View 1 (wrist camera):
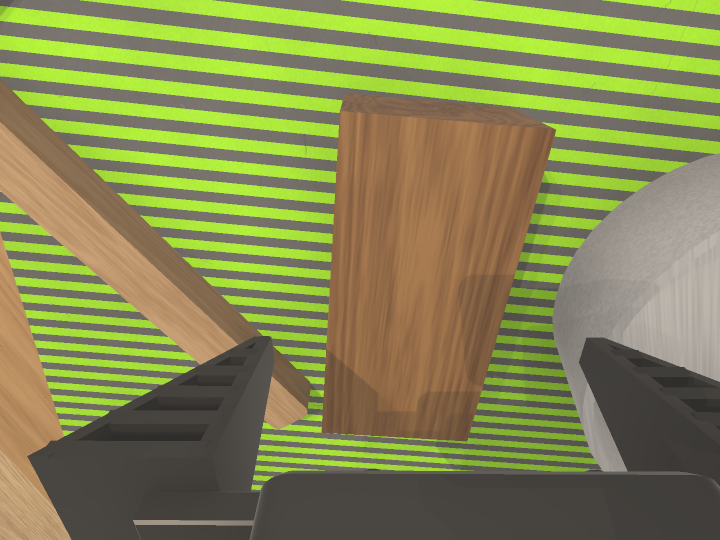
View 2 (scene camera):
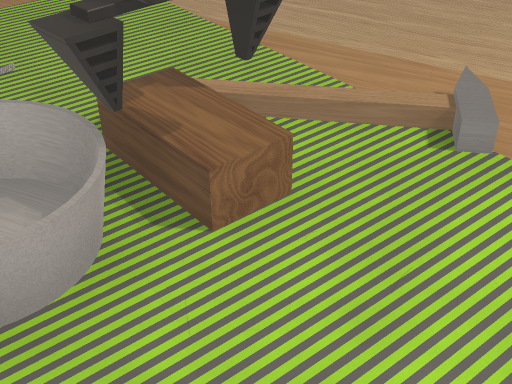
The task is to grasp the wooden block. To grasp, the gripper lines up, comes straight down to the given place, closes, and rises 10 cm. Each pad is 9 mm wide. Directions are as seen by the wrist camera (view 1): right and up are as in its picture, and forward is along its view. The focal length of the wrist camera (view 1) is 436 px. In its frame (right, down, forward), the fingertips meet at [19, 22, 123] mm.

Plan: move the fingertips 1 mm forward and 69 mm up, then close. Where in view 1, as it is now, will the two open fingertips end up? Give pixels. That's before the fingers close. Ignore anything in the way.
[273, 106] and [580, 107]

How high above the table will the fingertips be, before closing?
24 mm

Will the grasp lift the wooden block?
Yes

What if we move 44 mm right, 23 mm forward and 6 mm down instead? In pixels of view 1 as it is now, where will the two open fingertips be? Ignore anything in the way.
[418, 354] and [680, 355]

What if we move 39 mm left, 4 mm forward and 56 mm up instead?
[143, 152] and [442, 153]
